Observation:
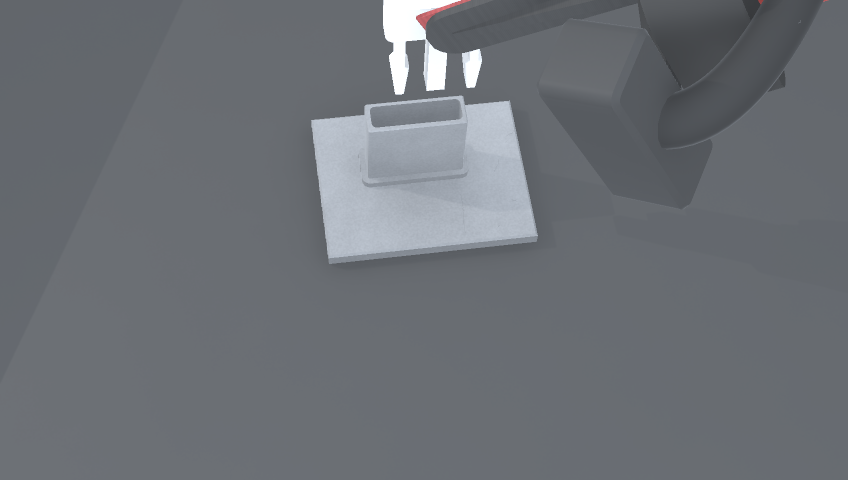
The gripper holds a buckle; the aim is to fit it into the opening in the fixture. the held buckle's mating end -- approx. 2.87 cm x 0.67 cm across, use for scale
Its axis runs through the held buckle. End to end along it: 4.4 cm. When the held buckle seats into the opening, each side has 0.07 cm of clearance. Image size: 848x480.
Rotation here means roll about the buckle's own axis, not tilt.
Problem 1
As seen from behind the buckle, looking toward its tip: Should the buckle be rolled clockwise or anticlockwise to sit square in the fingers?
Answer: clockwise
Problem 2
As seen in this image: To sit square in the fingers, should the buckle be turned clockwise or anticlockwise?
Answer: clockwise
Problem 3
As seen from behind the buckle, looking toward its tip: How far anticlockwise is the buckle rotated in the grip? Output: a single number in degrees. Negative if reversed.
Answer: 6
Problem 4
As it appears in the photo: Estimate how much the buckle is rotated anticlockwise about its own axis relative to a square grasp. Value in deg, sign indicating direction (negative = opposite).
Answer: 6
